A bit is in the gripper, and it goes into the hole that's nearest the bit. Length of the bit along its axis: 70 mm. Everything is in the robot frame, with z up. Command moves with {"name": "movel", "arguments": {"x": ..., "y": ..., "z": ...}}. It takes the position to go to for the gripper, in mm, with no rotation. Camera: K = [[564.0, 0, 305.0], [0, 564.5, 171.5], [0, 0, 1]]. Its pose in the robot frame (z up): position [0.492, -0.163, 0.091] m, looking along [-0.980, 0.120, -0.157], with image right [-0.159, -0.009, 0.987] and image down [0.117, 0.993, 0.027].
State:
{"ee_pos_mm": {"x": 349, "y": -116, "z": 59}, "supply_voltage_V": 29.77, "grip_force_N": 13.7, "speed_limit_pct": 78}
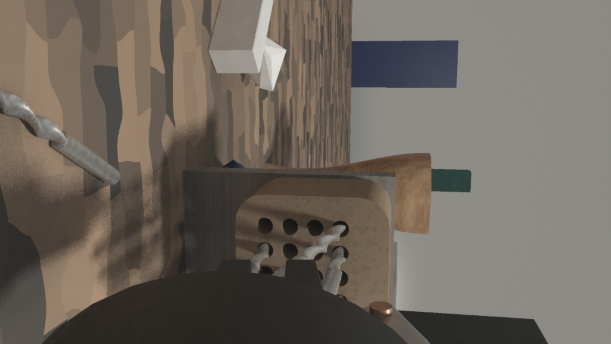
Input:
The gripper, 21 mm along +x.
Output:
{"name": "movel", "arguments": {"x": 370, "y": -116, "z": 59}}
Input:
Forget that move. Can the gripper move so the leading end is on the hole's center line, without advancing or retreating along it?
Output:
{"name": "movel", "arguments": {"x": 349, "y": -116, "z": 59}}
